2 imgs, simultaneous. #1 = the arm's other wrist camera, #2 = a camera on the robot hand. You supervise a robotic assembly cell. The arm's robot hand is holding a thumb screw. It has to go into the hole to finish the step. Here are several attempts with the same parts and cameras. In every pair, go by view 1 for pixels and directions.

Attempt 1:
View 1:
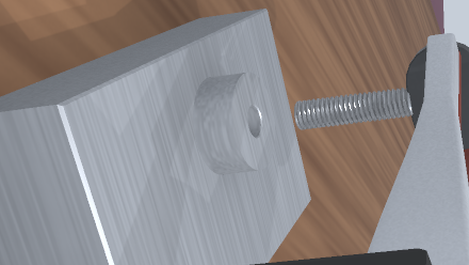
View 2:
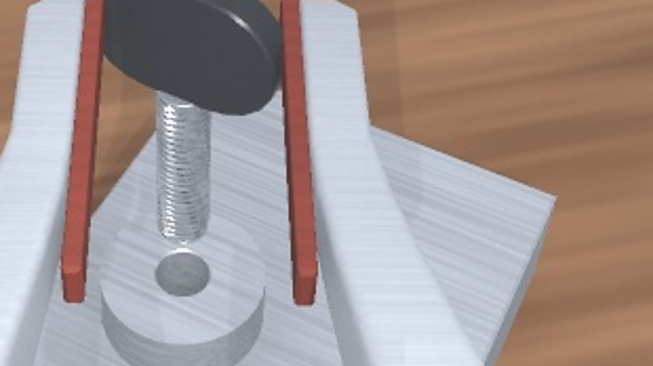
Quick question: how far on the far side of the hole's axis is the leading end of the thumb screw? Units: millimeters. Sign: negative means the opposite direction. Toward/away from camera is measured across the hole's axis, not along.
0.0

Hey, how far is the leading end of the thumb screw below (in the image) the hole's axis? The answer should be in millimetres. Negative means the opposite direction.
0.0
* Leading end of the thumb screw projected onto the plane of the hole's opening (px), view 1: [255, 121]

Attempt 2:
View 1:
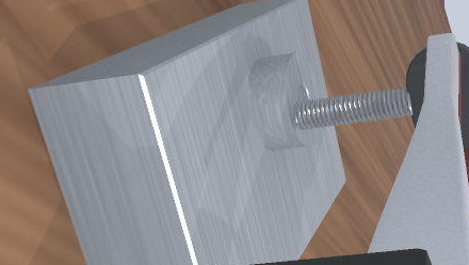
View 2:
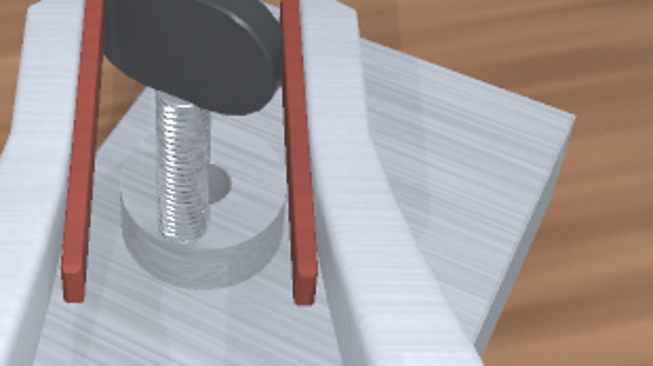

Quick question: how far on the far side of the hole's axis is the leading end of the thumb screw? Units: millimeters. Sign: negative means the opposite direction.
-6.9

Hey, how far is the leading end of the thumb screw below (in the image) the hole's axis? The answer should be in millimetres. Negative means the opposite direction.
3.2
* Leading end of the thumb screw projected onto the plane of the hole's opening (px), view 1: [294, 116]

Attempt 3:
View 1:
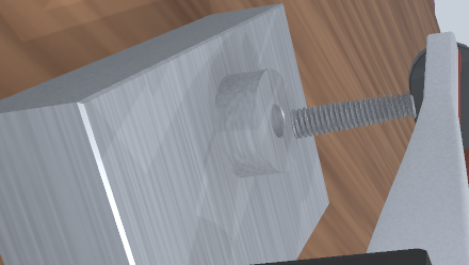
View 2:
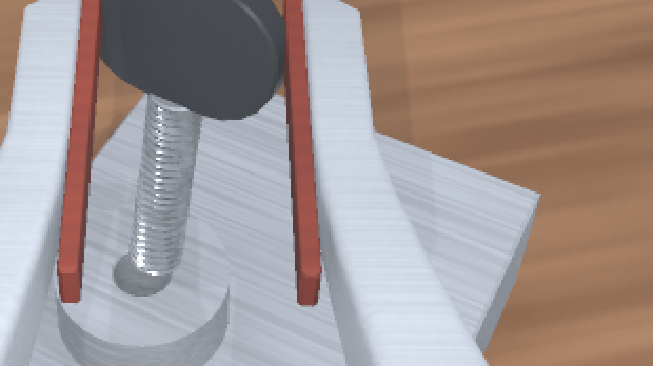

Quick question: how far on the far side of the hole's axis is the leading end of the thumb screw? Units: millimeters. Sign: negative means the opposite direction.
1.0

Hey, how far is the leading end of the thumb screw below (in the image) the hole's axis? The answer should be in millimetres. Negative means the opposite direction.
1.1
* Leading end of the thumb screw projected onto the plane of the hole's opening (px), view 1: [281, 126]

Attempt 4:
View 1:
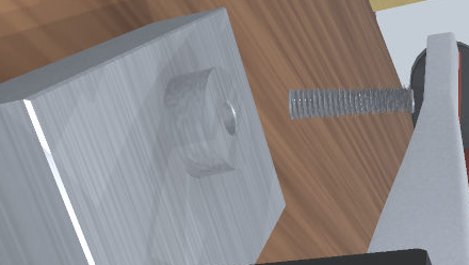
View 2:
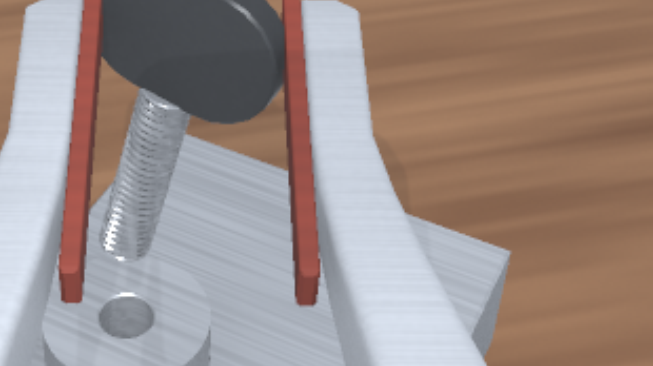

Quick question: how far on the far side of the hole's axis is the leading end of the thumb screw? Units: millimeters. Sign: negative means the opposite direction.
0.1

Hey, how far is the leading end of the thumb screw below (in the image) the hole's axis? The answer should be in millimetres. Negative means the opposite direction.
-0.1
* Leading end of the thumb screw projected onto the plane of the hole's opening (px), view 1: [229, 117]

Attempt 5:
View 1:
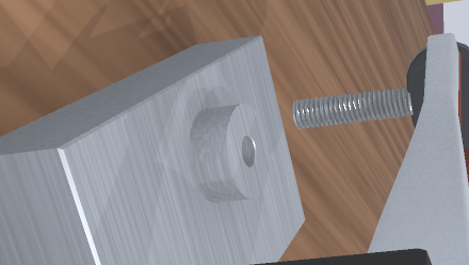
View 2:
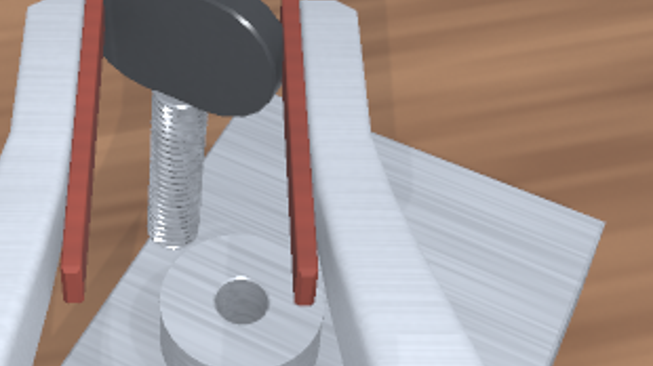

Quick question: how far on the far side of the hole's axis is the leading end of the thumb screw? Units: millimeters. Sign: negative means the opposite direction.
-5.6

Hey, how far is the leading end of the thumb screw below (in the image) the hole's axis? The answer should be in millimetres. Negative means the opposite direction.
-6.1
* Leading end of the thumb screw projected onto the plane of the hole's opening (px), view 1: [233, 122]

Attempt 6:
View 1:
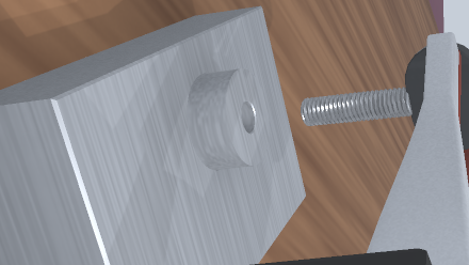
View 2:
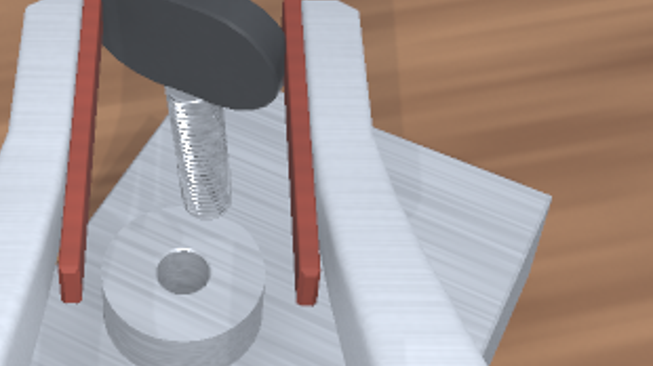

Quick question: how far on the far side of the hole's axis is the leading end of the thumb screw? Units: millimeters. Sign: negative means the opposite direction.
3.5

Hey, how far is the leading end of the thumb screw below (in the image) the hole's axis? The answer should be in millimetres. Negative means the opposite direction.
0.5
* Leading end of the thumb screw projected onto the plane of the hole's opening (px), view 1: [256, 118]
